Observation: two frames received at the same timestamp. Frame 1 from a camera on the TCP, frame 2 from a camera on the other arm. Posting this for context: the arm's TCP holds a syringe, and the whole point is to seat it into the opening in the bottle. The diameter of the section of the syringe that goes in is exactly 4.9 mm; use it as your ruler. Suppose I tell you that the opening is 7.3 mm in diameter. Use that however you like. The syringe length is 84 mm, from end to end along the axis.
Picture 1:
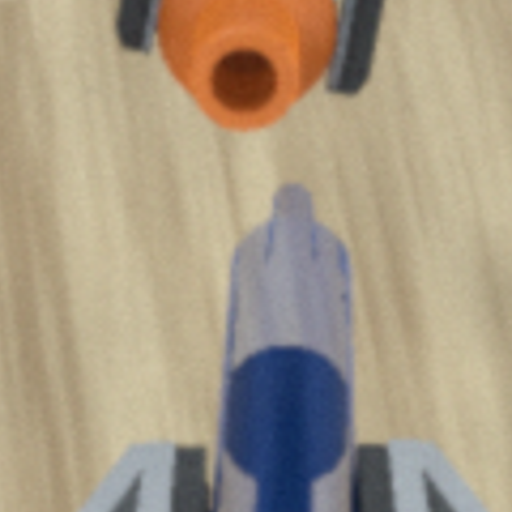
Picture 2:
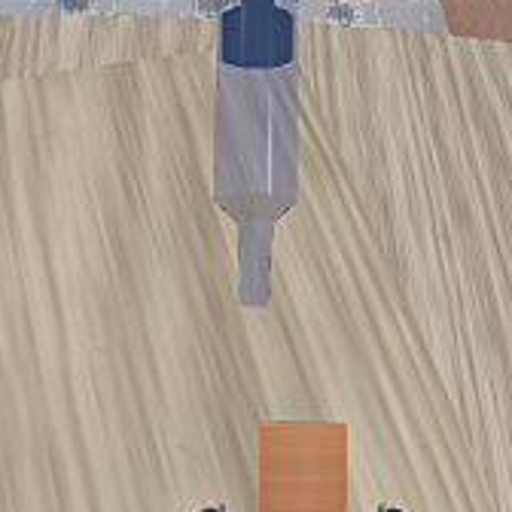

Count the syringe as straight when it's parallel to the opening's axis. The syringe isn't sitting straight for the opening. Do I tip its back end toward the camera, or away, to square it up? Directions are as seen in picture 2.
Toward
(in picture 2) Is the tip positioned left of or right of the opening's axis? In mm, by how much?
6.4 mm left
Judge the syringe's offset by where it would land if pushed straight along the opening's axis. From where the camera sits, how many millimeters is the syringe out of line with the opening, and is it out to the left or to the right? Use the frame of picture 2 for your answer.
6.4 mm, to the left
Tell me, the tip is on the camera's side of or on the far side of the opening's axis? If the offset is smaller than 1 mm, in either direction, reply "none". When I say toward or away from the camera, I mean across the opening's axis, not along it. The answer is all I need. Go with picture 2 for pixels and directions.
far side
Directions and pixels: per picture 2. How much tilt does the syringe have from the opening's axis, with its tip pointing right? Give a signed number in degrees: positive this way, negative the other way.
-0.4
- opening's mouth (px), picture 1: (244, 81)
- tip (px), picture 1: (292, 200)
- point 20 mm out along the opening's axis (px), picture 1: (240, 158)
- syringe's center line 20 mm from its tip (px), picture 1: (289, 301)
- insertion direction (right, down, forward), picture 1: [0.01, -0.57, 0.82]
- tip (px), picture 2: (254, 305)
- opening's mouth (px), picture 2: (302, 422)
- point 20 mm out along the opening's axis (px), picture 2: (303, 269)
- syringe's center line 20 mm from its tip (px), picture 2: (255, 162)
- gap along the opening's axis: 15.7 mm
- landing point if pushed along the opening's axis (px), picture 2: (254, 421)
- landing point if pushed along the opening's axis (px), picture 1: (292, 137)
